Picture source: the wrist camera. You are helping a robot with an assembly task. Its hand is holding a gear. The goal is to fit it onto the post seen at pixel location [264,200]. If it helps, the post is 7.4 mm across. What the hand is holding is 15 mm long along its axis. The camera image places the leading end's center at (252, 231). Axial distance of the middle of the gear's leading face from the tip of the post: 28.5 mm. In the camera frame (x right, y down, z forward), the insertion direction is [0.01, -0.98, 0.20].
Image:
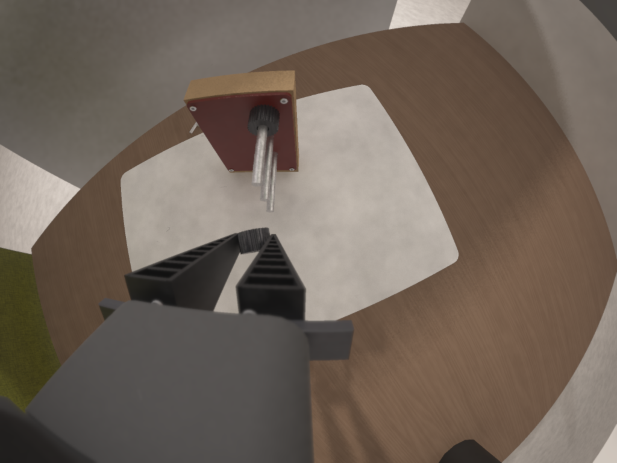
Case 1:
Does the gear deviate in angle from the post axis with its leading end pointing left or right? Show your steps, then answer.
Leading end at (252, 231)
10 mm back along its center line: (255, 244)
If it were straight, that would be at (252, 244)
The difference has a component of 3.3 px right
At about 1.39 px/mm, that's 3.3 / 1.39 = 2.4 mm
Its rear end leans asin(2.4 / 10) = 14° that way, so its leading end points left
So: Left
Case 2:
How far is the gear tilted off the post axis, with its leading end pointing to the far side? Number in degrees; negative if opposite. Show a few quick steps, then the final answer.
If it were straight, the gear would be seen about 79° from end-on
It's seen about 83° from end-on
Its rear end leans 83 - 79 = 4° to the far side, so its leading end points to the near side
So: -4
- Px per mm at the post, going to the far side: 0.4
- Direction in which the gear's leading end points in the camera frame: [-0.20, -0.98, 0.08]
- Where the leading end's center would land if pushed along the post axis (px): (255, 193)
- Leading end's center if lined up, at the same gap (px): (262, 234)
